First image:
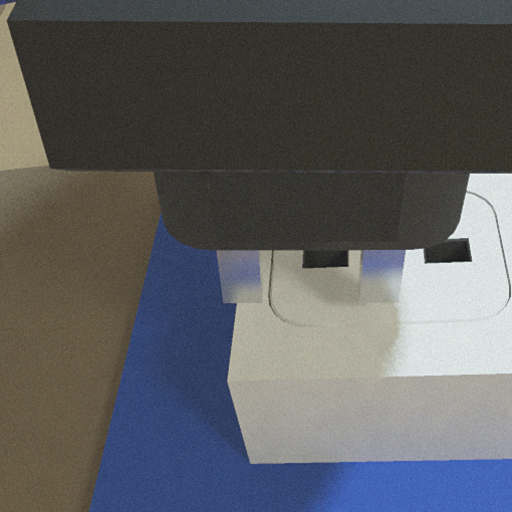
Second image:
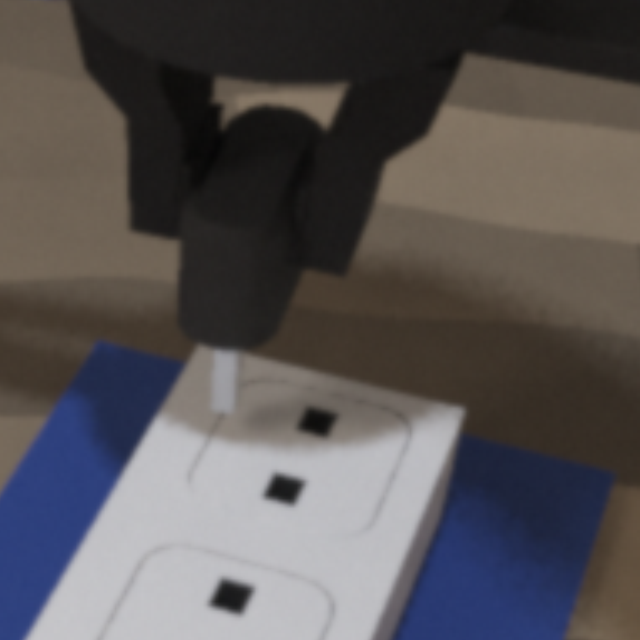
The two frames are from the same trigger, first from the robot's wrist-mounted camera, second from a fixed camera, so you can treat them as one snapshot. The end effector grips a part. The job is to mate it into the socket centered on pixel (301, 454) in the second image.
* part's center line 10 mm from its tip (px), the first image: [311, 254]
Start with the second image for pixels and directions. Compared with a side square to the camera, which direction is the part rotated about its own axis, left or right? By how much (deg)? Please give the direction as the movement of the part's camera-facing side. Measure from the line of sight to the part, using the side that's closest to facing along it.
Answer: left, 13 degrees
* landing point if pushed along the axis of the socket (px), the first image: [314, 321]
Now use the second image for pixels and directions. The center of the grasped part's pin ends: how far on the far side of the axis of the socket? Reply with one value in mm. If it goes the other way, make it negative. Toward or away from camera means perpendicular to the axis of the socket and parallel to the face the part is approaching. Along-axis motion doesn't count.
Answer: 15.4
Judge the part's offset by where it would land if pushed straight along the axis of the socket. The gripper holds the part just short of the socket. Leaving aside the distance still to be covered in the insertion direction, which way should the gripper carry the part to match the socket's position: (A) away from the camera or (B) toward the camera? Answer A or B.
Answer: B
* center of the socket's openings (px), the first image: [385, 253]
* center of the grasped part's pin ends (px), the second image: [242, 367]
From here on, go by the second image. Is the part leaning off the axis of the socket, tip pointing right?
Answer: yes
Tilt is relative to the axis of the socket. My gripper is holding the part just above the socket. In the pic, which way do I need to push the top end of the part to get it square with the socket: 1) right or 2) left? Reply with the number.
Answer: 1
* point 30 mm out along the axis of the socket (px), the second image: [325, 319]
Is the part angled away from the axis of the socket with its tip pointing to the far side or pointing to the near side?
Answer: far side
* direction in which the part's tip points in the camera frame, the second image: [0.08, 0.72, 0.69]
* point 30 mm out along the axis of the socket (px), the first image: [382, 116]
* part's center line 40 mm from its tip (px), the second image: [253, 190]
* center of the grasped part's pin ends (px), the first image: [310, 295]
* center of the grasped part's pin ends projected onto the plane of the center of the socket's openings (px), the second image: [238, 395]
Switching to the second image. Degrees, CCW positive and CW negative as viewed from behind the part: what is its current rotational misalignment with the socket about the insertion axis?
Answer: 2°
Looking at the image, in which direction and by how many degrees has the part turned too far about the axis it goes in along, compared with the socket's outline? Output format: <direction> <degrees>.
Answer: counterclockwise 2
